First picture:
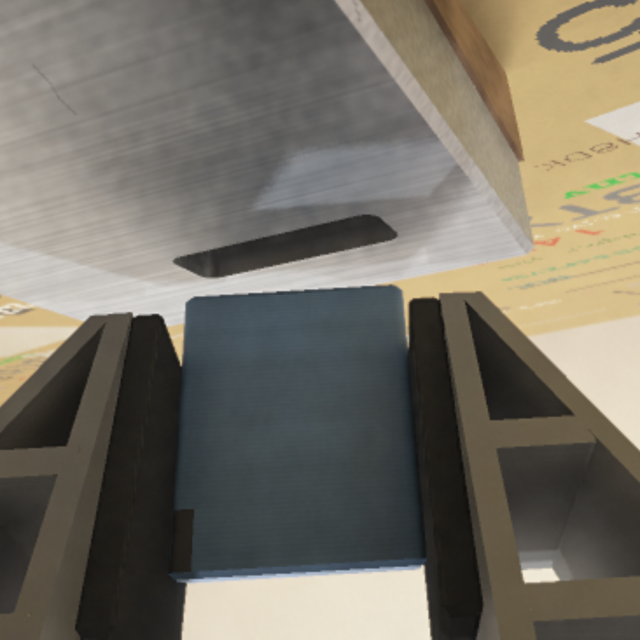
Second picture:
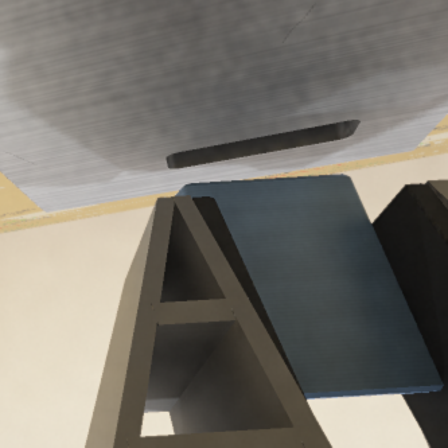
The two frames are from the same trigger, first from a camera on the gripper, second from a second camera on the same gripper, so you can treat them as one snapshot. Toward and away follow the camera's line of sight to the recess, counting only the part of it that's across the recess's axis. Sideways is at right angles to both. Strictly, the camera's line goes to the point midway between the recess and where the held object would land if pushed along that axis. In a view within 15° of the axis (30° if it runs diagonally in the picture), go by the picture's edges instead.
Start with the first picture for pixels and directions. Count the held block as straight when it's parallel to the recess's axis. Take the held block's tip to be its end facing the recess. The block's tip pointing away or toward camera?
away
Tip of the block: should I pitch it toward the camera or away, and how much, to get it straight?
Toward, 3°
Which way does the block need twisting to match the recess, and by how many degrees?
Counterclockwise, 21°
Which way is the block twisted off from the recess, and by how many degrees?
Clockwise, 21°
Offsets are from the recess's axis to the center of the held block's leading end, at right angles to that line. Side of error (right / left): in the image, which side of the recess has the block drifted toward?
Right
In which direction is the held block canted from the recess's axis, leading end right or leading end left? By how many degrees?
1° right
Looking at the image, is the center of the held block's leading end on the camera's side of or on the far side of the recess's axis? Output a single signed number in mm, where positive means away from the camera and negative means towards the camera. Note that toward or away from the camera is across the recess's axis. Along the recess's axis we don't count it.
4.0
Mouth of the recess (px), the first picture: [284, 249]
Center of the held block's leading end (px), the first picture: [296, 301]
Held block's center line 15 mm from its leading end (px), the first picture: [299, 485]
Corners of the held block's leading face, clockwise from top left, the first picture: [189, 297], [397, 284], [396, 304], [201, 316]
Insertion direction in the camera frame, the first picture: [-0.07, -0.87, 0.48]
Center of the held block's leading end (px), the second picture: [256, 186]
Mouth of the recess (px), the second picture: [257, 146]
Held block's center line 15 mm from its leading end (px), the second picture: [307, 329]
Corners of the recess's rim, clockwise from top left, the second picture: [165, 154], [363, 117], [350, 137], [168, 170]
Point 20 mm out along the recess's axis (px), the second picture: [328, 344]
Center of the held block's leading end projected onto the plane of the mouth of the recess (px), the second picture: [246, 157]
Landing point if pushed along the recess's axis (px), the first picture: [294, 263]
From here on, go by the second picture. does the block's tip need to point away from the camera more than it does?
no
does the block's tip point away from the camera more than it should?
yes
